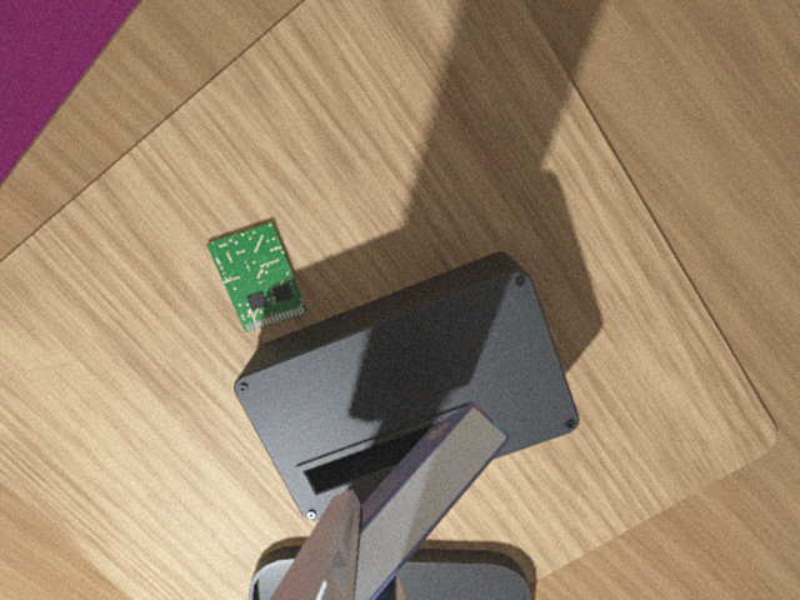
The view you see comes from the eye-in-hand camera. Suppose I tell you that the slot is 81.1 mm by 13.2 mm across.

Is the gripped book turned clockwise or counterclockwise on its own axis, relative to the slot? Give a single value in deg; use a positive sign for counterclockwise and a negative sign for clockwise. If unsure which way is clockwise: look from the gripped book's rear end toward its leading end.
24

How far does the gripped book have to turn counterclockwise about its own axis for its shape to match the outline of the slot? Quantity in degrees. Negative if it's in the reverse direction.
-24

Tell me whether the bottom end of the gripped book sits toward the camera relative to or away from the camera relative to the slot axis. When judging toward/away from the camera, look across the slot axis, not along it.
away

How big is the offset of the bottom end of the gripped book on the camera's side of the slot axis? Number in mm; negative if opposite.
-4.4

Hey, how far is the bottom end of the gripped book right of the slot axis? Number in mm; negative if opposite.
-4.7

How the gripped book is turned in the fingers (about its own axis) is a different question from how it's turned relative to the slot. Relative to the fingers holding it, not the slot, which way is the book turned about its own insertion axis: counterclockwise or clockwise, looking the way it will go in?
Counterclockwise

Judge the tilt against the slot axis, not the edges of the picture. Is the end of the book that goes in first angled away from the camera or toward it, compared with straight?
away

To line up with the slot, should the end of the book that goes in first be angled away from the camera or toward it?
toward

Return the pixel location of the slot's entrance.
(389, 455)

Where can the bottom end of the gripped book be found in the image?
(375, 511)

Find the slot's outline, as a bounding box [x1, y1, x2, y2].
[304, 414, 475, 493]

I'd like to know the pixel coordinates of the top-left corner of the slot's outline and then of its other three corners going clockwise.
(304, 471), (465, 414), (475, 437), (316, 493)

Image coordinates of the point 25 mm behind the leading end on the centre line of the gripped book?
(375, 517)

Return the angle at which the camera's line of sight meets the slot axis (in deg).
33°

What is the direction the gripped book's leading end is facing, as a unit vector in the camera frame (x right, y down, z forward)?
[-0.03, 0.28, 0.96]

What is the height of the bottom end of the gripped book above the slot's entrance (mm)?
34.7 mm

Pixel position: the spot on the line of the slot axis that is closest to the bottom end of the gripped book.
(387, 502)

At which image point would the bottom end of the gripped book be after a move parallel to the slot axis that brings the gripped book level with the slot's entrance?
(378, 462)
